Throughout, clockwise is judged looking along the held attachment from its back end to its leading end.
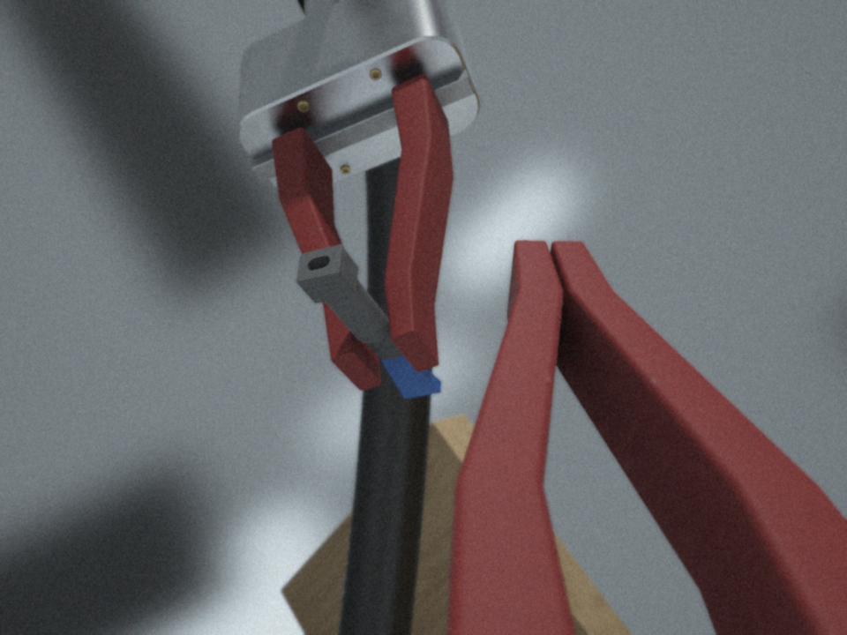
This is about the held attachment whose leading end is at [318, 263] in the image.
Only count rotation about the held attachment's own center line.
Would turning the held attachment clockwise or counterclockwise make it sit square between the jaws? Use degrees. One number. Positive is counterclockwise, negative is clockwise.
-10
